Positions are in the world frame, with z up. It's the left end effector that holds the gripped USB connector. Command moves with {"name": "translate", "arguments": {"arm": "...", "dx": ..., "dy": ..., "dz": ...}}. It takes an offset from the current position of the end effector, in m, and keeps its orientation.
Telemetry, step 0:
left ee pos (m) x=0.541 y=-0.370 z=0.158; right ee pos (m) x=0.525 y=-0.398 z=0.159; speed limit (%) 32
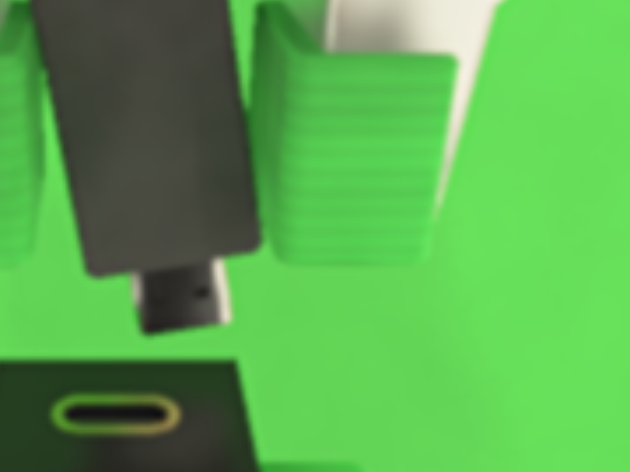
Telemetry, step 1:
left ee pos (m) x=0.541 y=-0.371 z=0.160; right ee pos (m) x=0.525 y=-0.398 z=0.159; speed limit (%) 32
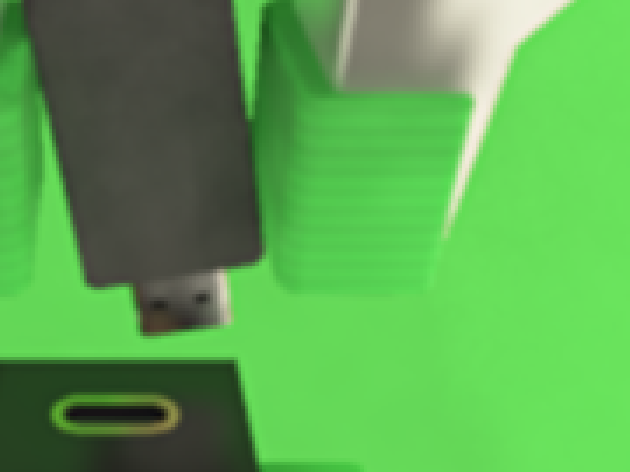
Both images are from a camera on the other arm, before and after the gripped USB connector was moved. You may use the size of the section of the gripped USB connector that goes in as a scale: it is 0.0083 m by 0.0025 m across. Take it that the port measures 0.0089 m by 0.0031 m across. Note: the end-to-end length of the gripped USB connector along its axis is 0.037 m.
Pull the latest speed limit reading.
32%
